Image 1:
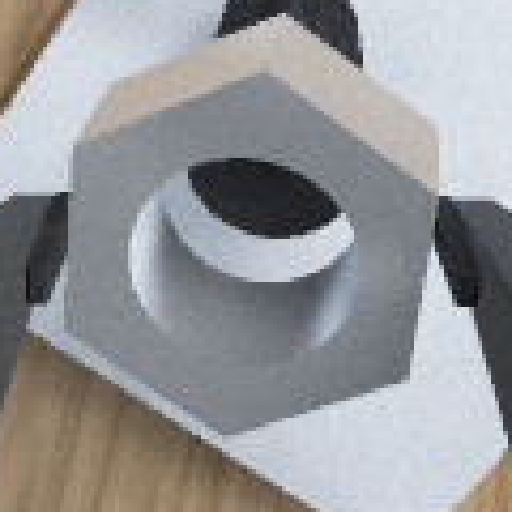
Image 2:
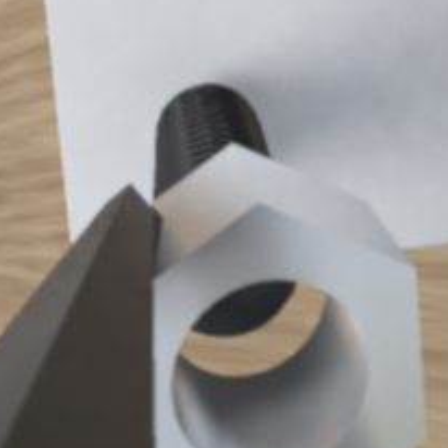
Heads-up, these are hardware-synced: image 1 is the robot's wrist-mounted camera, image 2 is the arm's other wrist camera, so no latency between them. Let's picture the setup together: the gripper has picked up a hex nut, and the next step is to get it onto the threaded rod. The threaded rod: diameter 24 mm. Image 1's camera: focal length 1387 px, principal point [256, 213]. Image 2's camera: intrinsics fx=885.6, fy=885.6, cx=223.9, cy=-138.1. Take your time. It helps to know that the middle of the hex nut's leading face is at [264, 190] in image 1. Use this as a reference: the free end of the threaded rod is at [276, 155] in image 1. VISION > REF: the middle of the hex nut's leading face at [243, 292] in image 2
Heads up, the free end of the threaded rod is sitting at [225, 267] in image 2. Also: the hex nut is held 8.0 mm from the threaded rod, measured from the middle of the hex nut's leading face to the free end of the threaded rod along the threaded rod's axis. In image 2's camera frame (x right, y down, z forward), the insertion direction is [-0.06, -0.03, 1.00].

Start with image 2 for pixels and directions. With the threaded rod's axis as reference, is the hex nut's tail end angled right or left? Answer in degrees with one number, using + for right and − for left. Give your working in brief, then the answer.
Leading end at [243, 292]
20 mm back along its center line: [270, 376]
If it were straight, that would be at [256, 375]
The difference has a component of 13.9 px right
At about 8.13 px/mm, that's 13.9 / 8.13 = 1.7 mm
Its tail end leans asin(1.7 / 20) = 5° that way, so its leading end points left
=> 5
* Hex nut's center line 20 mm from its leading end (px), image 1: [244, 264]
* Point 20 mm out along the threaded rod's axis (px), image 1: [270, 212]
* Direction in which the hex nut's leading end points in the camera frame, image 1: [0.11, -0.41, 0.90]
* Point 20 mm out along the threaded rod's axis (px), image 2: [235, 341]
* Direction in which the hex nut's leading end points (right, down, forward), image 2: [-0.15, -0.04, 0.99]
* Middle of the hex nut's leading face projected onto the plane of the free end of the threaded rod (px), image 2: [239, 265]
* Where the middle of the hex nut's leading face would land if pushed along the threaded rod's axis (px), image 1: [266, 168]

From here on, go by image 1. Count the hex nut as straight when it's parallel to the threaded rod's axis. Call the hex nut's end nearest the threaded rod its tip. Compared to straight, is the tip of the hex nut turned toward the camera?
Yes

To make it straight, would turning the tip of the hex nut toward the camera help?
No
